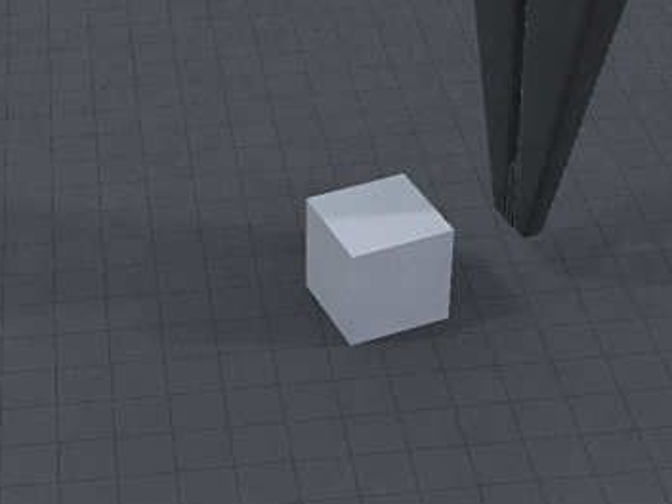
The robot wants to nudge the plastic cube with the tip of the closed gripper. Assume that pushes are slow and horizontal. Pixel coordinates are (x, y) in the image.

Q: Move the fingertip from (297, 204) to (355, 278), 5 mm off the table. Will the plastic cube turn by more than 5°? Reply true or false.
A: true
